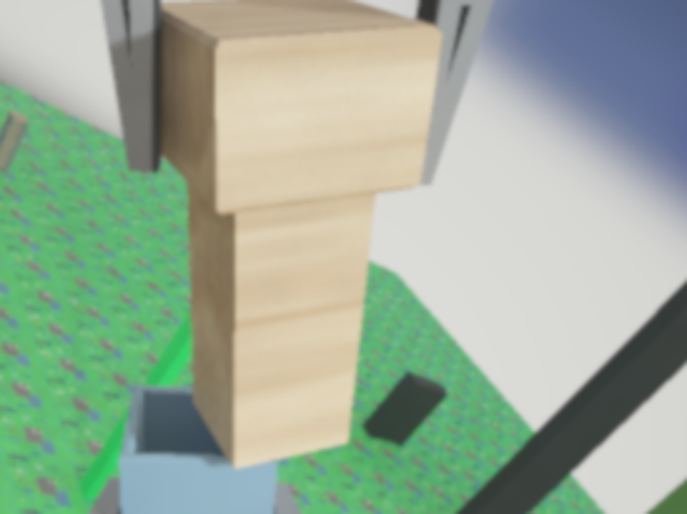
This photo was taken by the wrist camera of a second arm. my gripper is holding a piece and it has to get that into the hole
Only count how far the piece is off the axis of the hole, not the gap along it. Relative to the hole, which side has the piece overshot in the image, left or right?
Right
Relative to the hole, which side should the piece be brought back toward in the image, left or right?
Left
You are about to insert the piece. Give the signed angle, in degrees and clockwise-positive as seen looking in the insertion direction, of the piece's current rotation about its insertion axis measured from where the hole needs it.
-20°
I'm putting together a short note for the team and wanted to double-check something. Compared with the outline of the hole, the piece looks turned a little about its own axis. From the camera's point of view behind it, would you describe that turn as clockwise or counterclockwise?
Counterclockwise
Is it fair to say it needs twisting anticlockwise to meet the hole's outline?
No
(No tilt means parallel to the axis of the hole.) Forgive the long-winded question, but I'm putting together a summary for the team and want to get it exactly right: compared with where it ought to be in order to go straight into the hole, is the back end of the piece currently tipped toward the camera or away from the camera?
Toward
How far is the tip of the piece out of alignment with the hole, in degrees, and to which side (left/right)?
2 degrees, right
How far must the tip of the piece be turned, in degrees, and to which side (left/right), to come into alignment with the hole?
2 degrees, left
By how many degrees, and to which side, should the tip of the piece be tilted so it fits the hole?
2° to the left
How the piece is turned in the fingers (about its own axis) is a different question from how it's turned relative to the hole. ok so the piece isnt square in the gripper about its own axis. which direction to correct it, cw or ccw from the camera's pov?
cw
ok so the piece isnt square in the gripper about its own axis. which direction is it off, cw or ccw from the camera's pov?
ccw
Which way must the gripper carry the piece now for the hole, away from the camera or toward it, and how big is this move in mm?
Away from the camera, 2.2 mm.
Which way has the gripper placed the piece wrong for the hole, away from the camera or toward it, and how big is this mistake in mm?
Toward the camera, 2.2 mm.
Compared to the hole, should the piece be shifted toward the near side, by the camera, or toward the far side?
Toward the far side, 2.2 mm.
